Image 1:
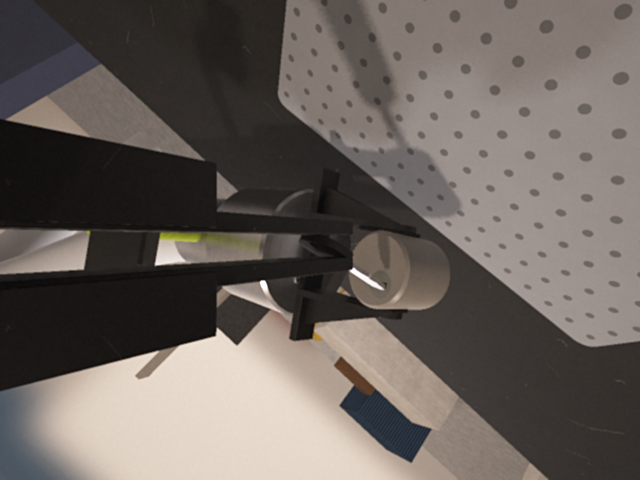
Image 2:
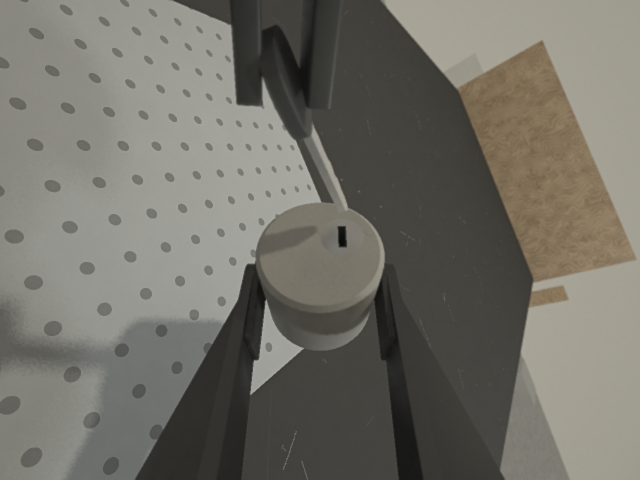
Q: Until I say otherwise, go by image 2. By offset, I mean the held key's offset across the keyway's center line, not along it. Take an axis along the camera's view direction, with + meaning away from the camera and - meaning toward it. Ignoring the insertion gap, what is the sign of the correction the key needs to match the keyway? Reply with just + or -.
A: -
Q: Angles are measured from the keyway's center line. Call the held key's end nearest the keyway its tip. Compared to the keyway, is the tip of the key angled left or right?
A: Right.
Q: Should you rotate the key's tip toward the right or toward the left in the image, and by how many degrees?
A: Toward the left, 19°
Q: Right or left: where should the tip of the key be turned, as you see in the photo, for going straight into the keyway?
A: left
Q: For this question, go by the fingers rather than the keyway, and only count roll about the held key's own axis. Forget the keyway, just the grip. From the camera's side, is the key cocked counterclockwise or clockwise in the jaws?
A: clockwise
